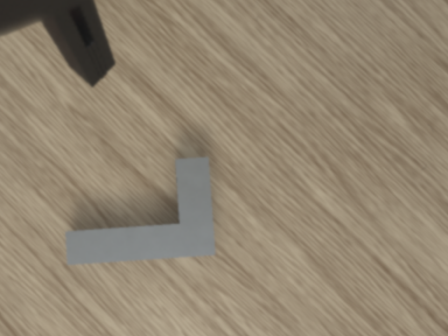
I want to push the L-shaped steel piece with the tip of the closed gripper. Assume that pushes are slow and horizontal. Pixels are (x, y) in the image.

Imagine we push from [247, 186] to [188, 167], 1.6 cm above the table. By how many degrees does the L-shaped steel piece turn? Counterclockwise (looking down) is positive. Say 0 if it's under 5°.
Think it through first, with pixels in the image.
In the image, it goes mostly left.
The center of mass is at [157, 227].
The push's line passes above the center of mass.
Pushing left, above the center of mass, turns it counterclockwise.
Answer: 18
